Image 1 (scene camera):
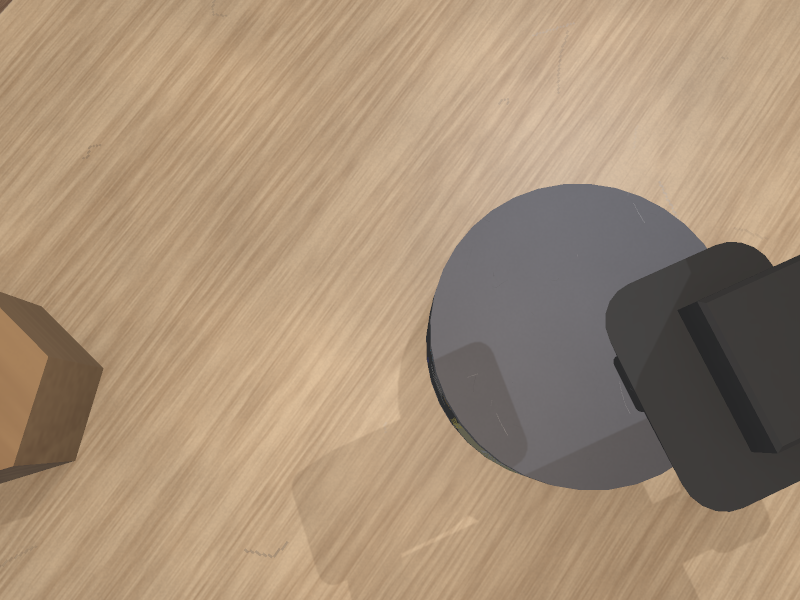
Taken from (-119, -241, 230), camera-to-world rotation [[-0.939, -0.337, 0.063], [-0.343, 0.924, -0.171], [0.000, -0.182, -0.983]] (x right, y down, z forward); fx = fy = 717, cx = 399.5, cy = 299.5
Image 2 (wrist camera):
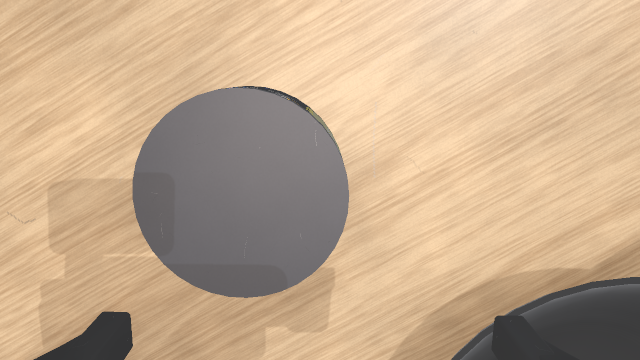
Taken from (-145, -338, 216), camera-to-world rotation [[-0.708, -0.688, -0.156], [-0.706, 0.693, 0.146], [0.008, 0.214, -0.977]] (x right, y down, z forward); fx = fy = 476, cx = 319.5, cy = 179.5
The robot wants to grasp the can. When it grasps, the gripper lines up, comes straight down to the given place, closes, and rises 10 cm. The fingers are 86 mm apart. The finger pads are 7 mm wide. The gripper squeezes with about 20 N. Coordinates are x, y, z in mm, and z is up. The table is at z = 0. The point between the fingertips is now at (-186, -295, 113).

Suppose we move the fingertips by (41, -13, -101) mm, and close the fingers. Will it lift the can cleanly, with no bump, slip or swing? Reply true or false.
false

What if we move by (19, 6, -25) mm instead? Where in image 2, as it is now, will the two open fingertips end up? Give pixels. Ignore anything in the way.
(100, 255) and (401, 258)
